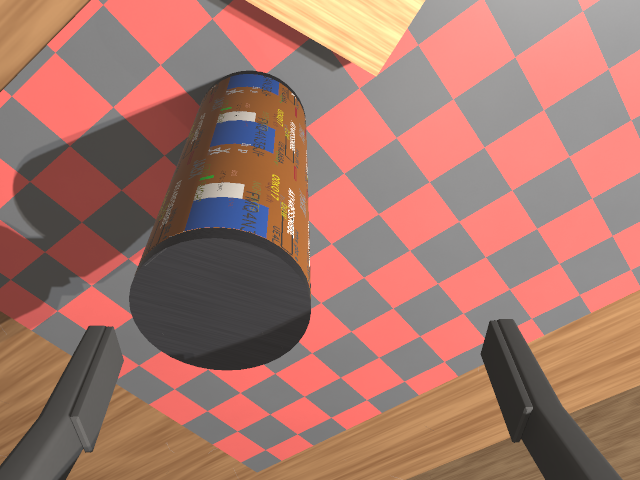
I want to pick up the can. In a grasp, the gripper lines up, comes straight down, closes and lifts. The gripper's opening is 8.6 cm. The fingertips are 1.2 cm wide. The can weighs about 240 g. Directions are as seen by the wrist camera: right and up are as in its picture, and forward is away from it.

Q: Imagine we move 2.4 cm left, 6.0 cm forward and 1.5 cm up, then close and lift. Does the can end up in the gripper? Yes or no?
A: Yes
